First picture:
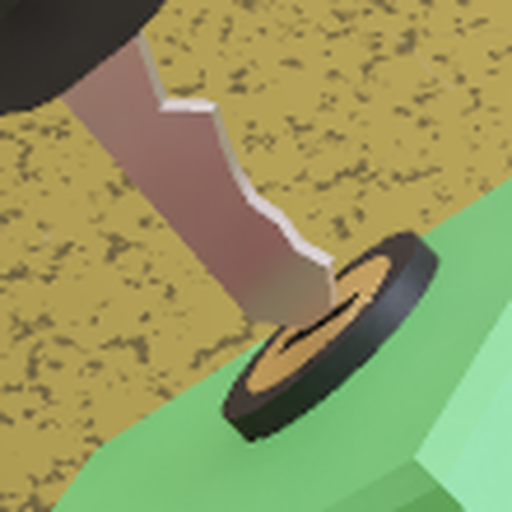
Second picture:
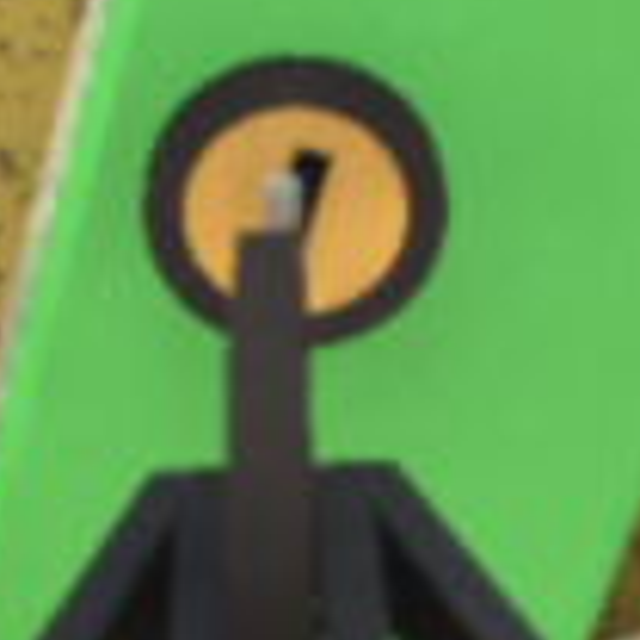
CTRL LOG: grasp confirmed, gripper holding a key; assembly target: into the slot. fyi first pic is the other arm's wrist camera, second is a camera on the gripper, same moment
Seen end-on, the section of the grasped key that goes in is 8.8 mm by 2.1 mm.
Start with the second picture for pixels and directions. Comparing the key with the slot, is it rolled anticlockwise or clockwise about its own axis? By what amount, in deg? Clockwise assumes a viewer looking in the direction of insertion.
18° anticlockwise
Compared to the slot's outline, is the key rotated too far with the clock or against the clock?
against
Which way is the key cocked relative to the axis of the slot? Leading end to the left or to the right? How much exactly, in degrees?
1° right
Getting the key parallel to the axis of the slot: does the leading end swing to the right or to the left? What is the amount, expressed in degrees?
1° left
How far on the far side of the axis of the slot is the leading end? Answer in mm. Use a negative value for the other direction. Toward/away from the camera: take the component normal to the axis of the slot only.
0
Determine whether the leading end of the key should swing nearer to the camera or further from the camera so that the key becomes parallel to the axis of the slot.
Nearer
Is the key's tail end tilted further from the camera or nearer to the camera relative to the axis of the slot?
Nearer
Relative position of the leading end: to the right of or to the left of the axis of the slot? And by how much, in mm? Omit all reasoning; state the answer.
1 mm left
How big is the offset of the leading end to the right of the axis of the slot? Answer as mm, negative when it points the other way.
-1
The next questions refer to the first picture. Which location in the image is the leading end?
(321, 314)
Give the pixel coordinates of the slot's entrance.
(318, 324)
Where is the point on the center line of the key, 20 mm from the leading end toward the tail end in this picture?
(154, 118)
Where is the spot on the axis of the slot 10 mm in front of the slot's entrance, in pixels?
(229, 232)
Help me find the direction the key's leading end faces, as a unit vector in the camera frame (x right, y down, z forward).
[0.65, 0.74, 0.19]
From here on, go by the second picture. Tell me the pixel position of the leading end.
(284, 209)
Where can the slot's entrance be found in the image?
(295, 213)
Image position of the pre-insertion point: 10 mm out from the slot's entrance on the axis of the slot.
(299, 285)
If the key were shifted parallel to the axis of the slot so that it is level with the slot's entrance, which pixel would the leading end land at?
(284, 207)
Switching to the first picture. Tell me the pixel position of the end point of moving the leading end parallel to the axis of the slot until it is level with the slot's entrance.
(324, 317)
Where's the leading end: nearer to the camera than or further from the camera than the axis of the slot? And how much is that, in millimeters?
0 mm
